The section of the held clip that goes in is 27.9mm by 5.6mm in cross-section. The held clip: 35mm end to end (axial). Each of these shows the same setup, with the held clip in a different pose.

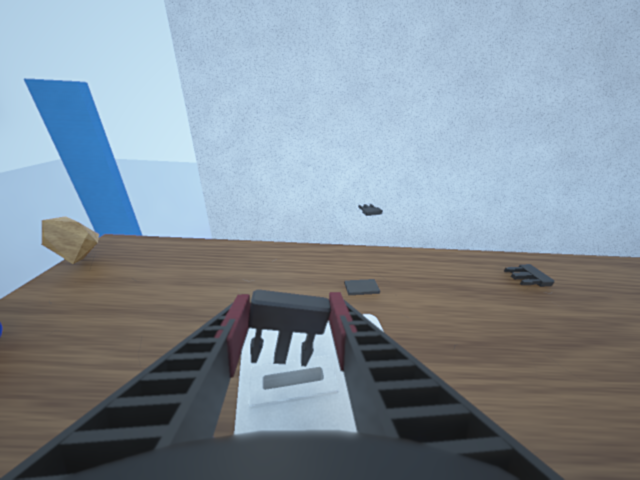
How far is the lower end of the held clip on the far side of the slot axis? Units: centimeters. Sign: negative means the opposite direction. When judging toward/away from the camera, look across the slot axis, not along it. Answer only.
0.14
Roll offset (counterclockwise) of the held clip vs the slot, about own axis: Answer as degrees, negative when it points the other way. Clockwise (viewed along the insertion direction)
-6.0
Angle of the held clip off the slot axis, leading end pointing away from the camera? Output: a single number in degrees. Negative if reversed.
-4.0
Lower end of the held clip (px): (279, 359)

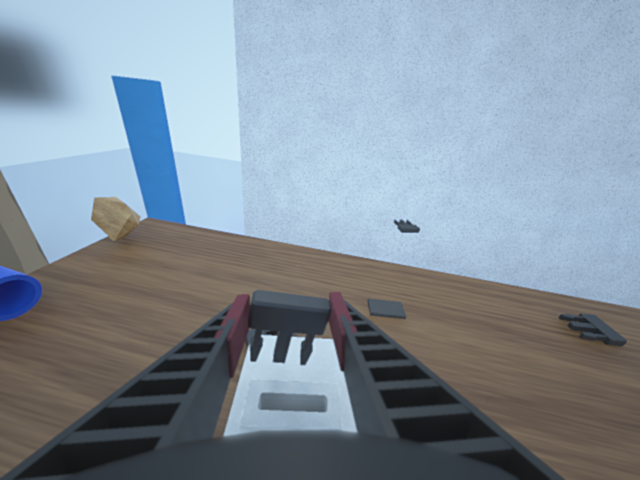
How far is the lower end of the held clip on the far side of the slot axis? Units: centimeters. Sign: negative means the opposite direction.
1.44
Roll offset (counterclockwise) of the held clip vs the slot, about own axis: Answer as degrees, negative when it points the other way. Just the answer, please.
4.2
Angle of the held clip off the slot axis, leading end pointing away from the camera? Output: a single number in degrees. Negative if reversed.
-2.2
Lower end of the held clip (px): (278, 358)

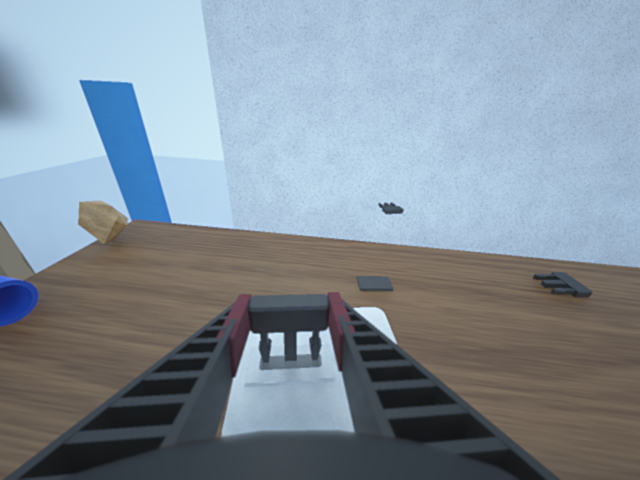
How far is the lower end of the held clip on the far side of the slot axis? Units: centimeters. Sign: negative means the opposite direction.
0.00
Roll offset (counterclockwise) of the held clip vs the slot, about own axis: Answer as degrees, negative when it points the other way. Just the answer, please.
0.0
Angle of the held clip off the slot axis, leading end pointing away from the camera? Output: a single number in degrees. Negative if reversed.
0.0
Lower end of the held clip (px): (290, 356)

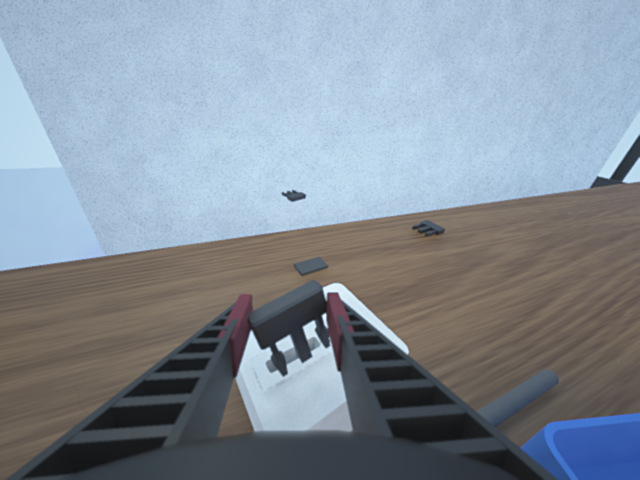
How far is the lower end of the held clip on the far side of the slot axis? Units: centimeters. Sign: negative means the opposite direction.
-0.84
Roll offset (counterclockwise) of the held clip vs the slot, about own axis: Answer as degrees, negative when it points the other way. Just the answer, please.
-3.0
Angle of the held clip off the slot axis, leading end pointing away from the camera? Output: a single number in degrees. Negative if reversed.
-3.7
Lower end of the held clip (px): (305, 356)

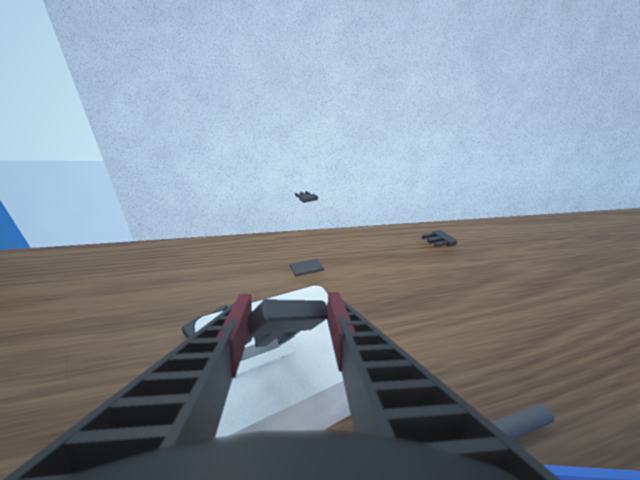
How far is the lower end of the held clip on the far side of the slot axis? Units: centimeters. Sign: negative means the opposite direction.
-0.47
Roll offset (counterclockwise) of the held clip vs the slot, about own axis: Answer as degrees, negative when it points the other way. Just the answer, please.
-1.1
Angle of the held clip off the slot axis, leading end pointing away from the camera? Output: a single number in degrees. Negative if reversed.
20.9
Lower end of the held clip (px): (259, 341)

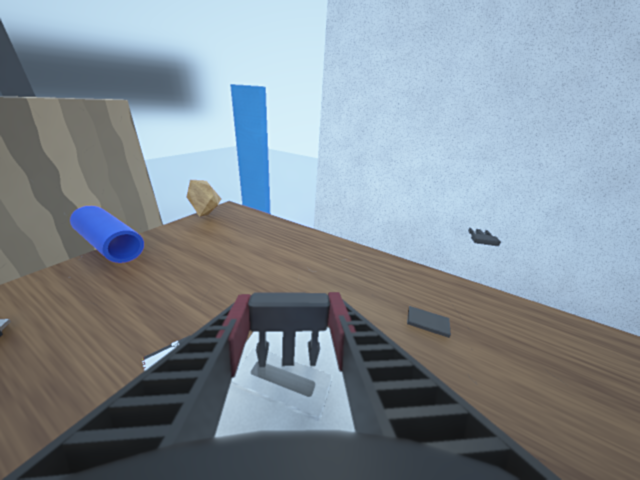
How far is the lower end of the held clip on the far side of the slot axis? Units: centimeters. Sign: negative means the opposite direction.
0.54
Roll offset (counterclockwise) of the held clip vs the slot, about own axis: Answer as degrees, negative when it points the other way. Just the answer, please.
23.3
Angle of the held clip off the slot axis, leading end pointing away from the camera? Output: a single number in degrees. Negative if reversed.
-7.7
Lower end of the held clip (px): (288, 361)

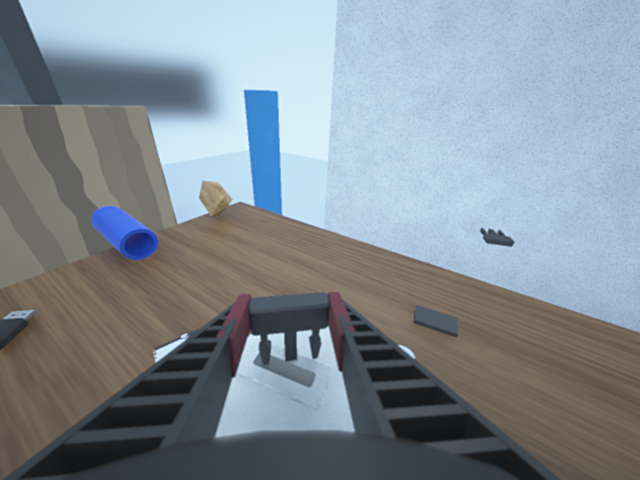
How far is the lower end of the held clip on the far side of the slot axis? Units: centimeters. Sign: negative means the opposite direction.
0.49
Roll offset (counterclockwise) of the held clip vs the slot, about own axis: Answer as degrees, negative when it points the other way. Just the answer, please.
30.1
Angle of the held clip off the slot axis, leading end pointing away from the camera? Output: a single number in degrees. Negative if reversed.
0.0
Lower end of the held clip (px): (290, 356)

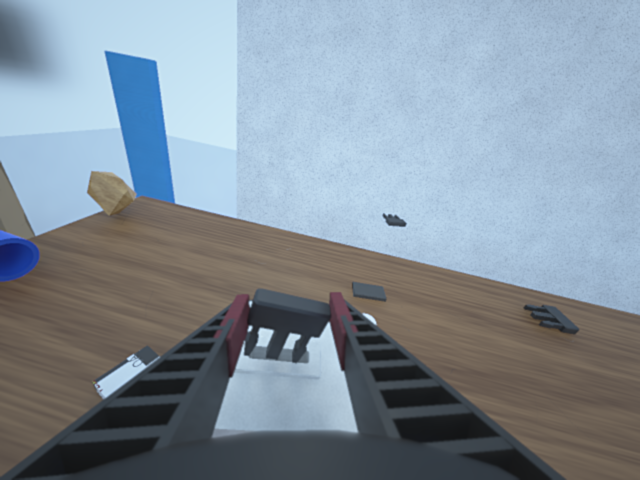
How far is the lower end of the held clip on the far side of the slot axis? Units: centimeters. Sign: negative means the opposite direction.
-0.37
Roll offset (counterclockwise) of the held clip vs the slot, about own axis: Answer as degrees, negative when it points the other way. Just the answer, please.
3.8
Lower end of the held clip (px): (271, 354)
